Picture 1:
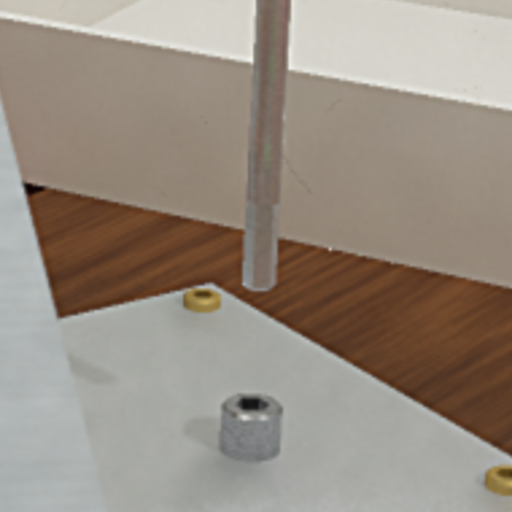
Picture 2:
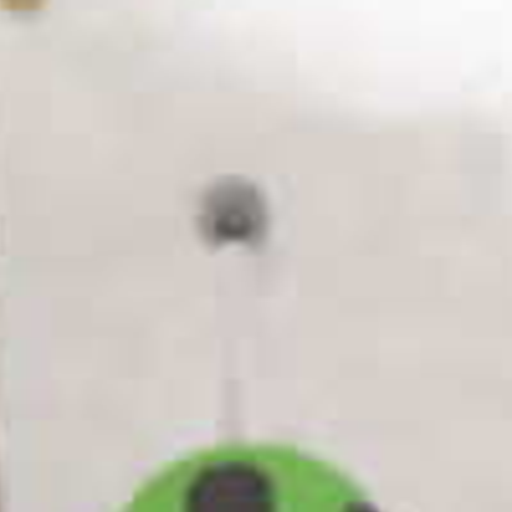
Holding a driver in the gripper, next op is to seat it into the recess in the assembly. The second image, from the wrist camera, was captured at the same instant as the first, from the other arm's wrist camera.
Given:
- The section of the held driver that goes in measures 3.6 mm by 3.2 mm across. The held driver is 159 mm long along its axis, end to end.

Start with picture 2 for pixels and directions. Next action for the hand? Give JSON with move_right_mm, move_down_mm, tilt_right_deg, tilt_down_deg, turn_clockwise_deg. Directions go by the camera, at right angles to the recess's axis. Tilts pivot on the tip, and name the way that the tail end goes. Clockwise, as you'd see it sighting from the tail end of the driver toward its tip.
{"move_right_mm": 0.0, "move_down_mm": 0.0, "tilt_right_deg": 0, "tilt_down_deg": 0, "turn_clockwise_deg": 0}
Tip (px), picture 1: (258, 286)
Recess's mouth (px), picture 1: (252, 404)
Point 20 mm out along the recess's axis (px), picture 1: (261, 236)
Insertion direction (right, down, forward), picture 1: [0.00, 0.93, 0.36]
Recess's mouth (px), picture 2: (233, 222)
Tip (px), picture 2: (234, 258)
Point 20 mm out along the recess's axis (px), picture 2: (235, 273)
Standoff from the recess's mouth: 14 mm
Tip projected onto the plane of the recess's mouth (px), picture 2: (233, 223)
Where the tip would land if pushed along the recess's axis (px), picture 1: (252, 404)
